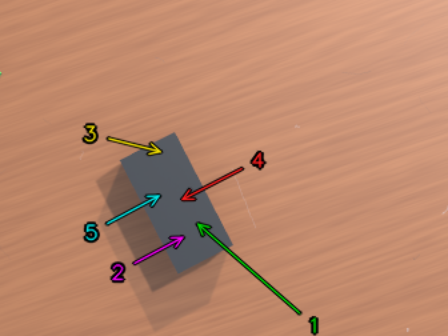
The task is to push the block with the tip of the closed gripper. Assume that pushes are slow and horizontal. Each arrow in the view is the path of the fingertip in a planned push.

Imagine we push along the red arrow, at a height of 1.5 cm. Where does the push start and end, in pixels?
From [242, 168] to [182, 199]

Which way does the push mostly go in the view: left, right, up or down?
left

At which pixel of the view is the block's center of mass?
[176, 202]

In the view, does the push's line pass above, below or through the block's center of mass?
Through it

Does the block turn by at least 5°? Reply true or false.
false
